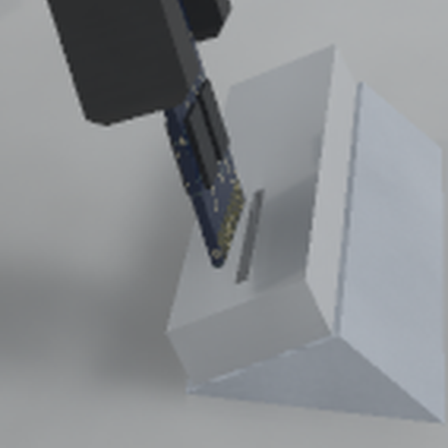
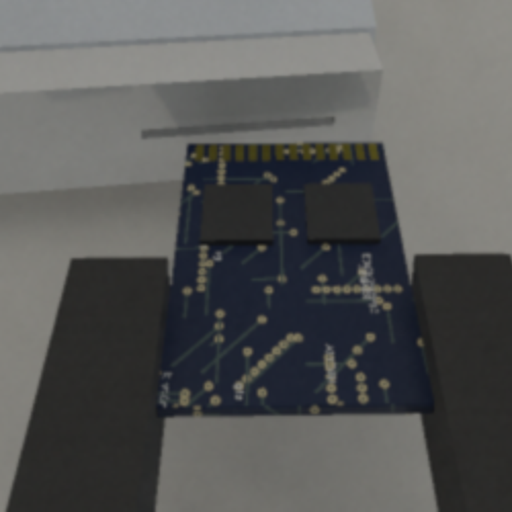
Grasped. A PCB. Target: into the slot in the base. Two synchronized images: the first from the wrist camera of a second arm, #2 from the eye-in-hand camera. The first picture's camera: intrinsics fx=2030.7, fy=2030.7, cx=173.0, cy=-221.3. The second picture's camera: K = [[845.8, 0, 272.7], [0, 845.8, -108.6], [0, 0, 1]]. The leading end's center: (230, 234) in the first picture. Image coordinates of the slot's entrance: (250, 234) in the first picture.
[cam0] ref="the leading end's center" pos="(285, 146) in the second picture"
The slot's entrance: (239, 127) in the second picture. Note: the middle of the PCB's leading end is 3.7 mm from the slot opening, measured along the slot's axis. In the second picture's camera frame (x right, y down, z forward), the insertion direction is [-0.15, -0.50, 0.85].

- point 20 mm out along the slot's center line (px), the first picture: (191, 114)
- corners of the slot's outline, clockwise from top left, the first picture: (253, 192), (264, 188), (247, 280), (234, 284)
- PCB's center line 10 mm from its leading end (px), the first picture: (209, 167)
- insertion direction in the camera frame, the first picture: [0.43, 0.89, 0.15]
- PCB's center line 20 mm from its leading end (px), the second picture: (289, 249)
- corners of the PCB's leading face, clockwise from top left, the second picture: (187, 142), (382, 141), (382, 149), (187, 151)
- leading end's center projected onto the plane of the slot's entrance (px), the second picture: (281, 128)
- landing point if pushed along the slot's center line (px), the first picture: (241, 256)
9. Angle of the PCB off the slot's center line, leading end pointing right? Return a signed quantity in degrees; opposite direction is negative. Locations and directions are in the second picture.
7
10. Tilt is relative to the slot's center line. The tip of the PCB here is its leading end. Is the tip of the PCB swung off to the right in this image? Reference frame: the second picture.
Yes.
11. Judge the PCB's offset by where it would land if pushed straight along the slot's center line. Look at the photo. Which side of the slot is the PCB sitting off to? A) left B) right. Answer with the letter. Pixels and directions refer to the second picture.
B
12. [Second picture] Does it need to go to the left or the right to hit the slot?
left
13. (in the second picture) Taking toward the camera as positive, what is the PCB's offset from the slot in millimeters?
-1.9 mm
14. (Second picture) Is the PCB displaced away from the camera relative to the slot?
Yes
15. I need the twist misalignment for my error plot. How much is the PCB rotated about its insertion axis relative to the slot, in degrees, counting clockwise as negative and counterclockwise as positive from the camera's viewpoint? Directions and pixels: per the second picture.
3°
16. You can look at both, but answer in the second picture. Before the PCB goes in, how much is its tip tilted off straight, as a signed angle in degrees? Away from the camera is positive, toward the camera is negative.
+8°
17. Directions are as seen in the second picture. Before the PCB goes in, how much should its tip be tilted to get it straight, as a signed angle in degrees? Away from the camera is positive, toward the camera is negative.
-8°
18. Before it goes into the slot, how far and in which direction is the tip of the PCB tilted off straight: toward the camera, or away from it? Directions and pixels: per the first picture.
6° toward the camera
